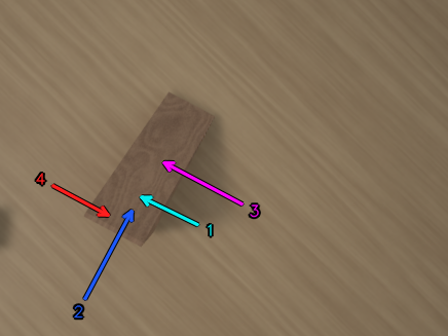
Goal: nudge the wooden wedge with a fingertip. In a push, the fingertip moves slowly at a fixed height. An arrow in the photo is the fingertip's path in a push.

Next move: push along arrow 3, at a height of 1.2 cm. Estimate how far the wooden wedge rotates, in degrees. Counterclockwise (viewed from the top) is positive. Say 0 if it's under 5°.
30
